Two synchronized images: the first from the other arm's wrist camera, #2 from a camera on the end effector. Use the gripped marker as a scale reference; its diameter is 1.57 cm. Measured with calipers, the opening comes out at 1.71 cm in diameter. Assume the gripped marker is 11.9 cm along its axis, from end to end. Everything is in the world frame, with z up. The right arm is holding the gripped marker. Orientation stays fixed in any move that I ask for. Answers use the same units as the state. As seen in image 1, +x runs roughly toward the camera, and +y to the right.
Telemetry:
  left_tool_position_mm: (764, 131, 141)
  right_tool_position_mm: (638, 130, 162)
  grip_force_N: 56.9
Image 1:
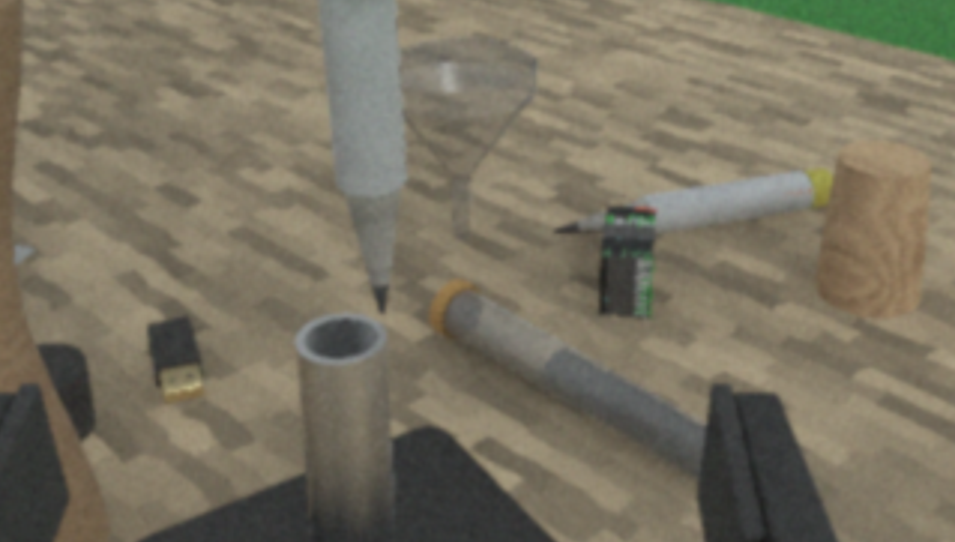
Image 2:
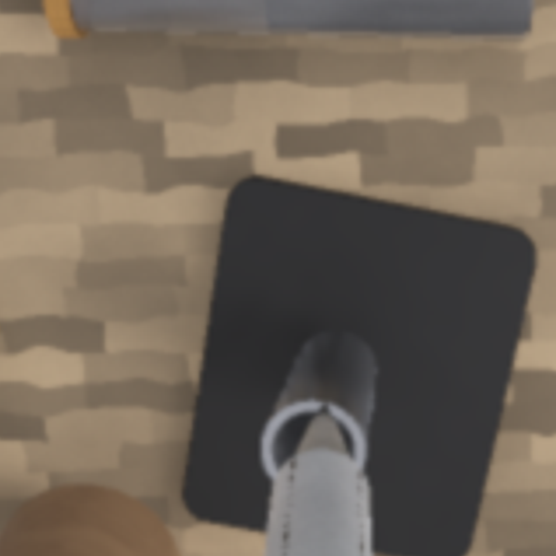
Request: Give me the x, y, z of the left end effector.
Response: (764, 131, 141)
